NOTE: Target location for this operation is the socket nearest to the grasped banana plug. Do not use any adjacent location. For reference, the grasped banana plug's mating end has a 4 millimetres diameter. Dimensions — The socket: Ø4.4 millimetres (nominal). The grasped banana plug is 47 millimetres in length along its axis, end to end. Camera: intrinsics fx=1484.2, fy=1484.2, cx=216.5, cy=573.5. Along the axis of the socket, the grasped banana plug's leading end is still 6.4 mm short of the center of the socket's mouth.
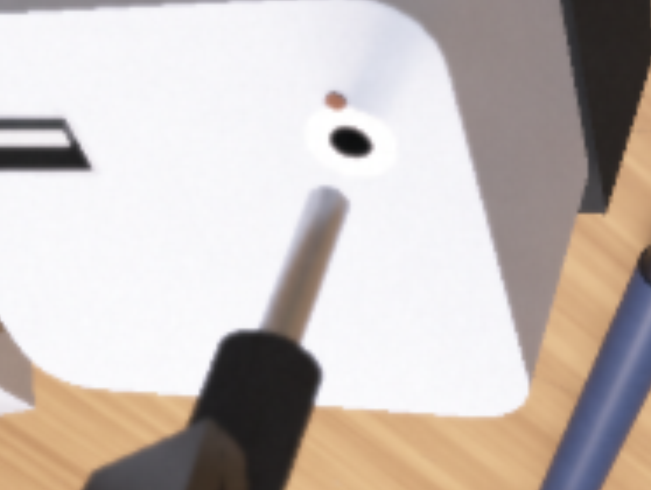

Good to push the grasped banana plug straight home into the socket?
Yes. It's lined up and straight, so push it straight in.
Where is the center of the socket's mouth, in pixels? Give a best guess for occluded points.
[350, 142]
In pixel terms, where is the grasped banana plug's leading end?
[330, 196]
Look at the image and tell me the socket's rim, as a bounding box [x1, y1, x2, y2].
[327, 124, 374, 159]
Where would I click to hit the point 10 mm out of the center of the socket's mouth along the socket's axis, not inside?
[319, 229]
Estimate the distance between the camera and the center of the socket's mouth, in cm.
13.8 cm
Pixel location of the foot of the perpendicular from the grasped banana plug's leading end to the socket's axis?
[331, 196]
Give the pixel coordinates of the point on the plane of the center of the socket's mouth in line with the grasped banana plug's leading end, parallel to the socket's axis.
[350, 142]
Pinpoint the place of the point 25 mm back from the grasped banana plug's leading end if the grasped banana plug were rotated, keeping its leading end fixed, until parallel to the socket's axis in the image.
[244, 434]
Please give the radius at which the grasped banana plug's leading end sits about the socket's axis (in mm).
0.0 mm
